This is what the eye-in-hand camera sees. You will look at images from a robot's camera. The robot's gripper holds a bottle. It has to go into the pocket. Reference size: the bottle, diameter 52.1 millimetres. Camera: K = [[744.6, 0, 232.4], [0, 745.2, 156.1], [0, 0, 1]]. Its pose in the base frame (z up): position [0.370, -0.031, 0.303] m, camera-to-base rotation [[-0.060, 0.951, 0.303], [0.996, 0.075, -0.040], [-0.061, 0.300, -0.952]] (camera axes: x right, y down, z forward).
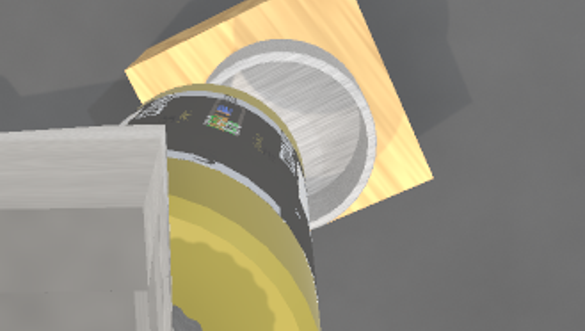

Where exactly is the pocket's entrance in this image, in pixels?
[280, 146]
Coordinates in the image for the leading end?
[205, 180]
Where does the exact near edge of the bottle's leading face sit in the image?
[217, 91]
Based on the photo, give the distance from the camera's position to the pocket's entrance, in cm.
23.7 cm
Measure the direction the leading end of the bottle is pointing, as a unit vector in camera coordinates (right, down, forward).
[0.07, -0.23, 0.97]
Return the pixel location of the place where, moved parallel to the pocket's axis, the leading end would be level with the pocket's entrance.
[218, 137]
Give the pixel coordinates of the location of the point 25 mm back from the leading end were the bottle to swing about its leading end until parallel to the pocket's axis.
[195, 215]
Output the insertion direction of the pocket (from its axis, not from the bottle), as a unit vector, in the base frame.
[0.00, 0.00, -1.00]
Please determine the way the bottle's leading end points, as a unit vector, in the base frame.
[0.07, 0.01, -1.00]
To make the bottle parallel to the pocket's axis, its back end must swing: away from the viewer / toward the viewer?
away
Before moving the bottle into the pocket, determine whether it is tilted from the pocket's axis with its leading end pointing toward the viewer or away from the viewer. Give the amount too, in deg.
4 degrees away
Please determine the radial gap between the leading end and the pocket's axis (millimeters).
20.0
